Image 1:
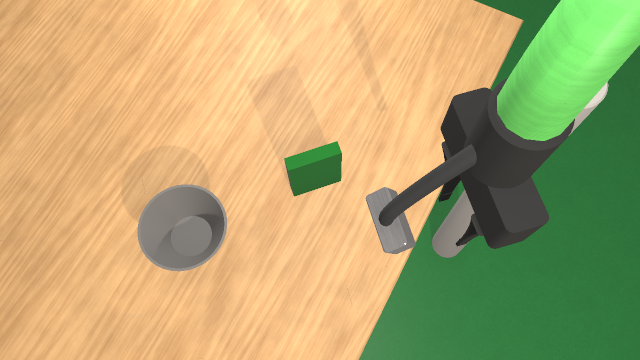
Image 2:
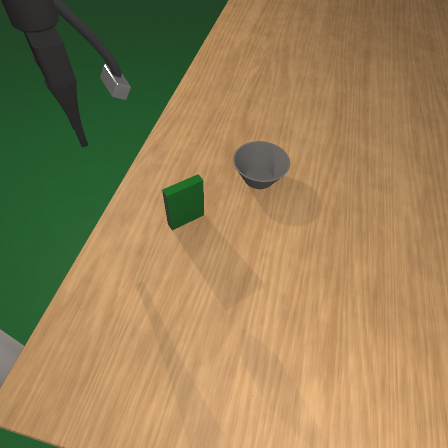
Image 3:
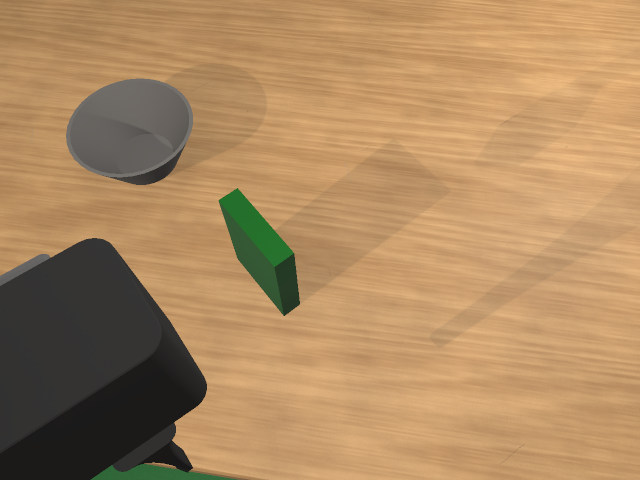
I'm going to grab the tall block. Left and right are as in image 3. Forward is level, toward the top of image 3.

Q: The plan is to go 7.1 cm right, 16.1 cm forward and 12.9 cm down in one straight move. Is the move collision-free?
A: No.
